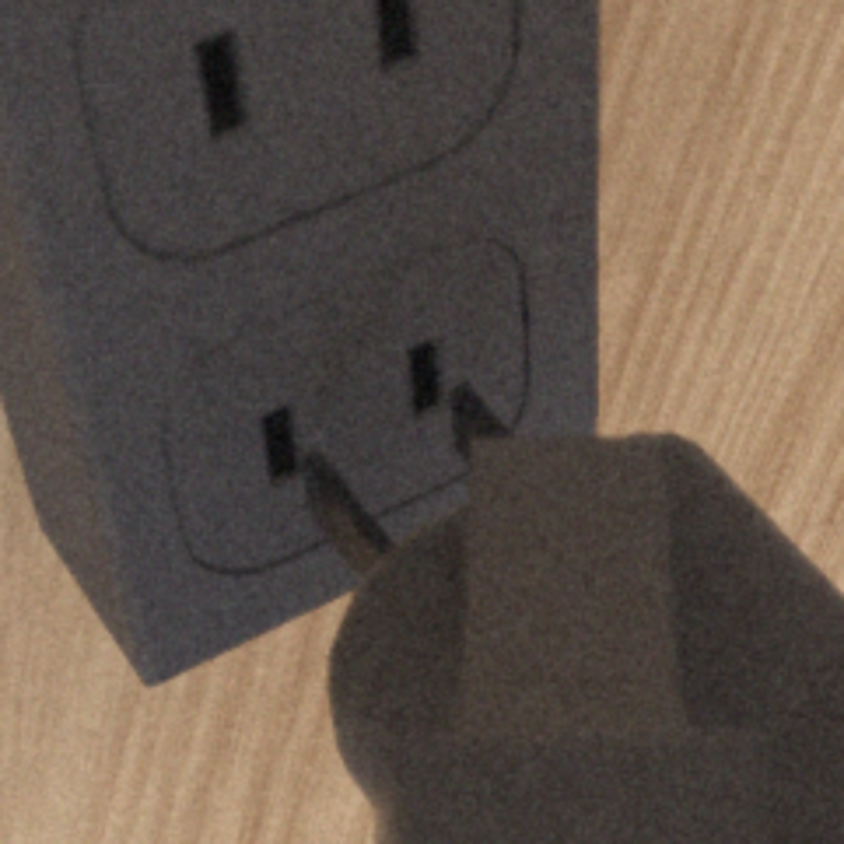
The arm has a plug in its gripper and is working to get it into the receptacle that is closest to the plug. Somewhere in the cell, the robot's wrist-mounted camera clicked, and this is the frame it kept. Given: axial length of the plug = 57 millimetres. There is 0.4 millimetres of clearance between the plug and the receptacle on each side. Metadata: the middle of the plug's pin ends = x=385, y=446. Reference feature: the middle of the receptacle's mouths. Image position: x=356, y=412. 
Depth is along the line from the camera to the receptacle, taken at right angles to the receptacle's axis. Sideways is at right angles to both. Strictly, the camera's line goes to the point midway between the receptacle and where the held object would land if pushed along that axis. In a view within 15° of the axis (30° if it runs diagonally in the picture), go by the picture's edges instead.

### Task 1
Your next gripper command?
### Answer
It's lined up and straight, so push it straight in.
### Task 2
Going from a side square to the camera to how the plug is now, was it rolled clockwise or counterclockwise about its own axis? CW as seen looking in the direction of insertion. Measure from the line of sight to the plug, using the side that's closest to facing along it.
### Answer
Clockwise
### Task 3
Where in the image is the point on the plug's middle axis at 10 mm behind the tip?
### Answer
x=453, y=528
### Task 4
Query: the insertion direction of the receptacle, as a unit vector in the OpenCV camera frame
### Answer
[-0.53, -0.67, 0.52]
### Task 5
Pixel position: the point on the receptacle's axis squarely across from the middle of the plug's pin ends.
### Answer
x=384, y=447
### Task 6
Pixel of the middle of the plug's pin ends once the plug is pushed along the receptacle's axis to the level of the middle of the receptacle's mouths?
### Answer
x=356, y=411
